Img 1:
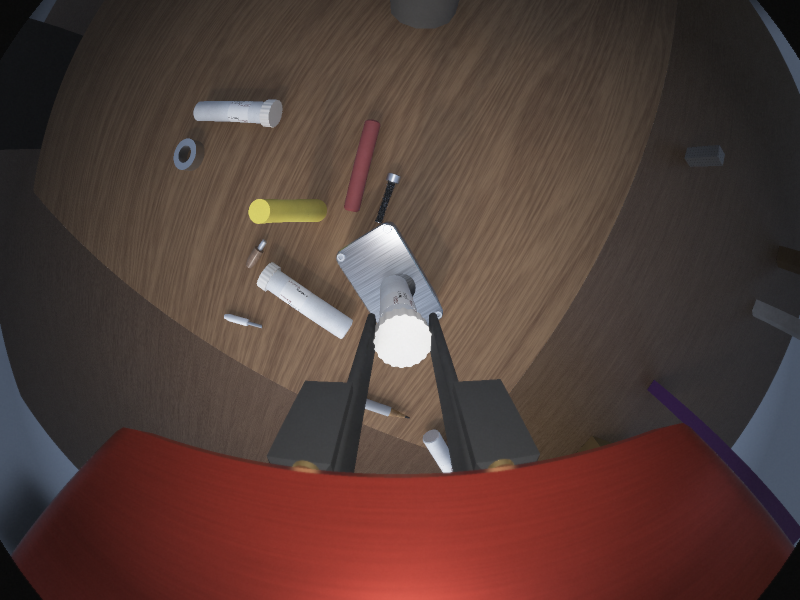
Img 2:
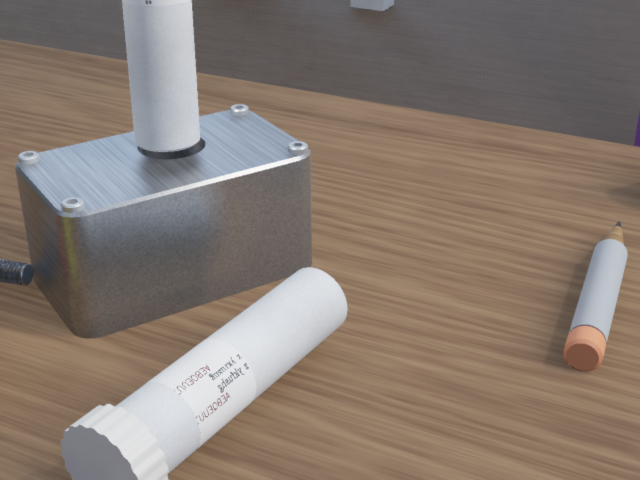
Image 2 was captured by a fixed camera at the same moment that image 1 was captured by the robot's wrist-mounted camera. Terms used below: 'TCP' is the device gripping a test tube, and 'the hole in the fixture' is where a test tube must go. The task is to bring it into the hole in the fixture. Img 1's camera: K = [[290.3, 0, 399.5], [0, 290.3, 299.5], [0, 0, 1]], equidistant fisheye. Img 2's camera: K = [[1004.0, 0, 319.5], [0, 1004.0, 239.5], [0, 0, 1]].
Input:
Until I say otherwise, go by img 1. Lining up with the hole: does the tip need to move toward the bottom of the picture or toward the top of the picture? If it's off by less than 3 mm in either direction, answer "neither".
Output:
neither

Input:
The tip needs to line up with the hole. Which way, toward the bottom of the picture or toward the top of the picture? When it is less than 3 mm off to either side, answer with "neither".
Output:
neither

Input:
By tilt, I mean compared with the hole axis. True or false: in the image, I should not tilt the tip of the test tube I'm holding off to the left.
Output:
True

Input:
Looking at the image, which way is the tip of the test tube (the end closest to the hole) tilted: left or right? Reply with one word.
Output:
left
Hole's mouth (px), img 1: (401, 288)
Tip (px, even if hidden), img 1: (394, 288)
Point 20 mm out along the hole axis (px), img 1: (400, 295)
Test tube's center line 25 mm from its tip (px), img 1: (395, 297)
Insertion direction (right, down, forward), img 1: [0.00, -0.29, 0.96]
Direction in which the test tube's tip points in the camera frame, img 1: [-0.06, -0.29, 0.95]
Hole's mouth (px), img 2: (171, 145)
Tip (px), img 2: (167, 142)
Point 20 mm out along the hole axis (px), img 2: (167, 90)
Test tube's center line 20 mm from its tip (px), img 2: (163, 84)
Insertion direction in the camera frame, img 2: [0.01, 0.88, 0.48]
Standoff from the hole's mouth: 3.6 mm
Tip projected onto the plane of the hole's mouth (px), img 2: (168, 151)
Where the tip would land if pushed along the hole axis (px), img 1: (394, 287)

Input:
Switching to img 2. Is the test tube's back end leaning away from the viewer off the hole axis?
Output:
Yes

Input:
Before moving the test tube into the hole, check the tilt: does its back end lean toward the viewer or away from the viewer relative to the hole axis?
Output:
Away
